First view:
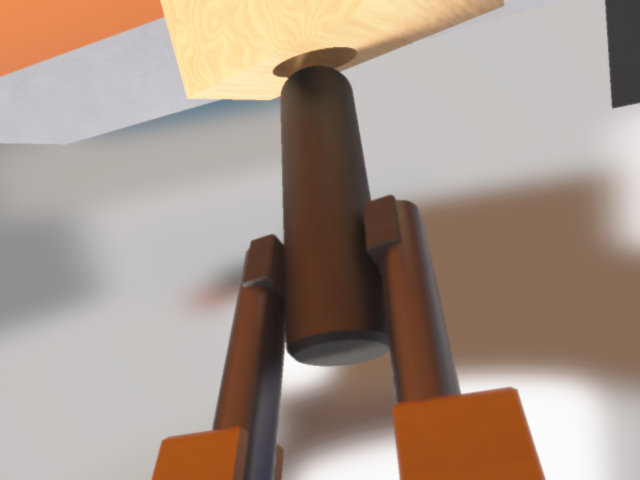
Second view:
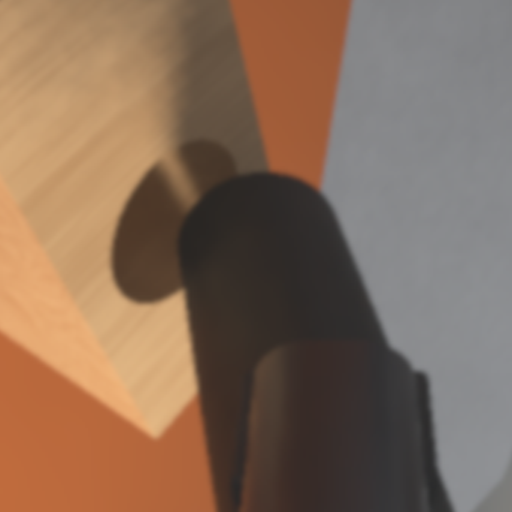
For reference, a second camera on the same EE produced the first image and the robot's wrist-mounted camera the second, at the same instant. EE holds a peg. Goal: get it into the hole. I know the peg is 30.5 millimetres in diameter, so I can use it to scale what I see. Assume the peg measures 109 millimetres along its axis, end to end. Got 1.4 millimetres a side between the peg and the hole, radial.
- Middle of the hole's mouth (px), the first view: [314, 63]
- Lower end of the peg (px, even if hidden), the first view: [316, 95]
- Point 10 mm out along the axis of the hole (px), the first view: [320, 90]
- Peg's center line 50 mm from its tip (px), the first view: [325, 189]
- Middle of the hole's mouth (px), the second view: [177, 223]
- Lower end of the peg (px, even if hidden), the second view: [257, 237]
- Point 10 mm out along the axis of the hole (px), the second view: [218, 245]
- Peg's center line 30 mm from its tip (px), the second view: [282, 330]
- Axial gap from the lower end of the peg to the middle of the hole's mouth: 9.1 mm
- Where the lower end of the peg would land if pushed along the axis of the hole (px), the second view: [221, 218]
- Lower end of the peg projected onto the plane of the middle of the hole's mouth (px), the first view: [311, 73]
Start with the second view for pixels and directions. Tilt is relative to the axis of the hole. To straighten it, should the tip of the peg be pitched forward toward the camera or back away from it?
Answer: The tip should be pitched forward toward the camera.
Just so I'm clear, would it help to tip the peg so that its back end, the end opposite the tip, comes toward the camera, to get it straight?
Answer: No
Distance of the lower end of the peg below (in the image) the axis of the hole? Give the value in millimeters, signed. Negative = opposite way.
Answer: -4.7
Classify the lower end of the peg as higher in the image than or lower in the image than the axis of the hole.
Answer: Higher
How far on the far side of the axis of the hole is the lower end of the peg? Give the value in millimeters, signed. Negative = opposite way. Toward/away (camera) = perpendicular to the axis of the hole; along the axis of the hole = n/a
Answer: +12.3
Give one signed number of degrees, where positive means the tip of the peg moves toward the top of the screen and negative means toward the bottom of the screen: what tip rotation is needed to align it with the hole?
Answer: -22.9
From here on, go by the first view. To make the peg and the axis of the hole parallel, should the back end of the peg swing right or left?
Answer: Right
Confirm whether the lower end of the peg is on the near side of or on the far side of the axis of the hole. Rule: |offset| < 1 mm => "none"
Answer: Far side
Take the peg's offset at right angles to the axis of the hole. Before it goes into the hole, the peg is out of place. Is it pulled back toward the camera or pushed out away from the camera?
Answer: Pushed out
